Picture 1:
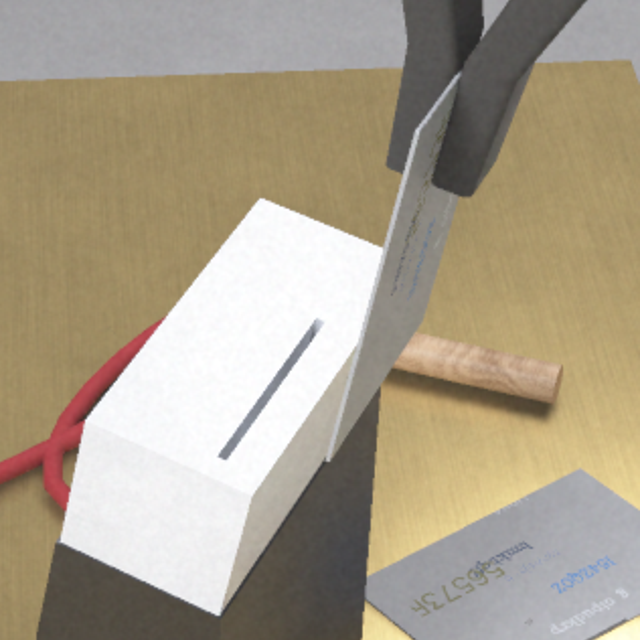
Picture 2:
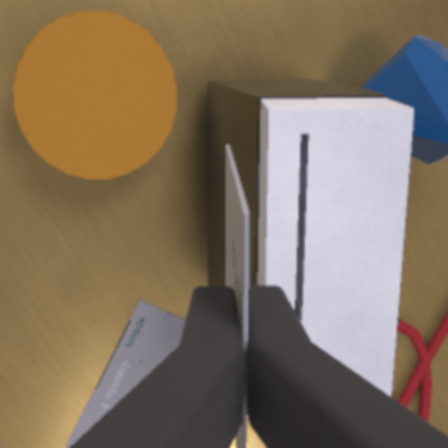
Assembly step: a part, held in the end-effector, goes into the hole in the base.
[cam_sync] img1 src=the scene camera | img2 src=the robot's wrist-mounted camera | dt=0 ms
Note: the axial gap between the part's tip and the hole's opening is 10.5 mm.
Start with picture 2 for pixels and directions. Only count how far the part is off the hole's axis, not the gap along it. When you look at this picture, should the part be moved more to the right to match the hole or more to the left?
right

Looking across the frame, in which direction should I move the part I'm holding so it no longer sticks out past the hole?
To the right.

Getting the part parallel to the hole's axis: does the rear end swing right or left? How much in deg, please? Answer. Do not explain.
1 deg left

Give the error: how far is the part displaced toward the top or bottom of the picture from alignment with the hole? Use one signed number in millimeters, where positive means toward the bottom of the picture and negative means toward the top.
+1.0 mm
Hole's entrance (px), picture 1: (272, 387)
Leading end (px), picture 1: (375, 389)
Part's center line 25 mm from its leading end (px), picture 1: (400, 301)
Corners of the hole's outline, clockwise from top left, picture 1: (316, 317), (326, 321), (226, 461), (216, 456)
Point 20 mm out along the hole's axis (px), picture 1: (291, 318)
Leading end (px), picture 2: (227, 243)
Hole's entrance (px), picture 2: (301, 231)
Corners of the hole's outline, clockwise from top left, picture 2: (300, 133), (309, 133), (302, 320), (294, 320)
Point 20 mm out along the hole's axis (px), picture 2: (309, 249)
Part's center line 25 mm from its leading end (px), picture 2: (230, 268)
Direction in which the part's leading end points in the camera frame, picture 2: [0.01, -0.31, 0.95]
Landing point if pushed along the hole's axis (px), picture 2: (226, 233)
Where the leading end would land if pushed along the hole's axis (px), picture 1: (364, 424)
